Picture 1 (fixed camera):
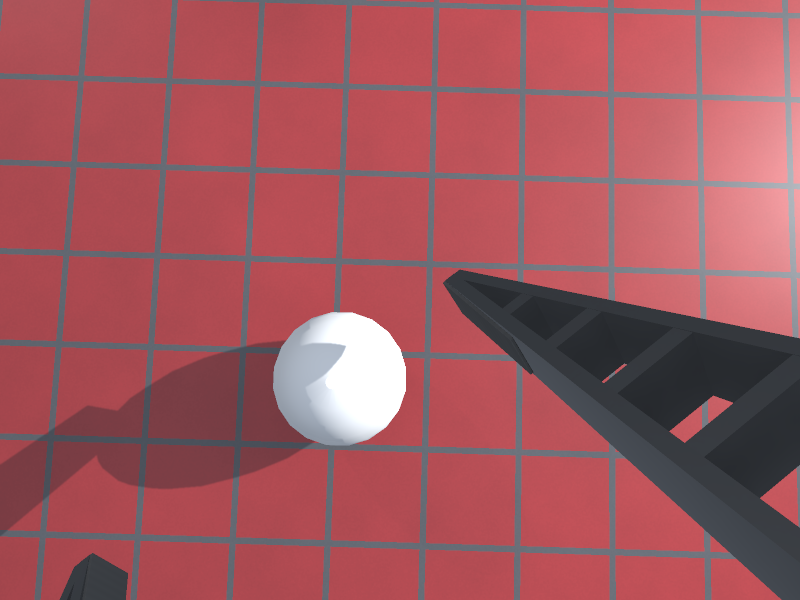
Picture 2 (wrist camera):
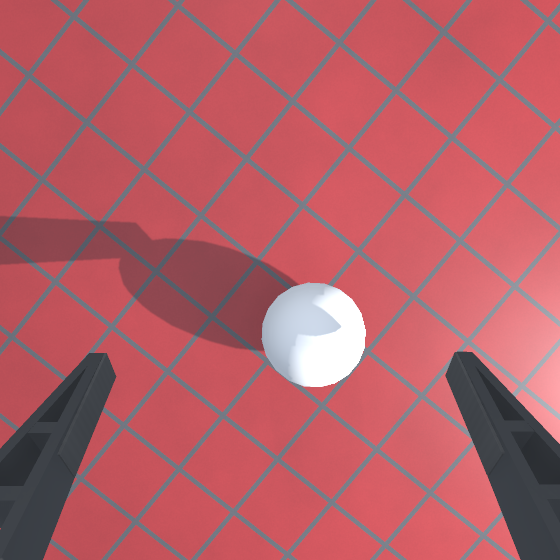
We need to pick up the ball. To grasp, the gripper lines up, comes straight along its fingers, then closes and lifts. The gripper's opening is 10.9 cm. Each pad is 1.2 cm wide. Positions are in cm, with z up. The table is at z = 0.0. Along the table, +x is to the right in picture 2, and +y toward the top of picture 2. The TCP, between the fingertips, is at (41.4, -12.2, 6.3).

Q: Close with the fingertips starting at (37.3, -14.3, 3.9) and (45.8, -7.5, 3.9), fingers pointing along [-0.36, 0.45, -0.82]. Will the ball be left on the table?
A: Yes
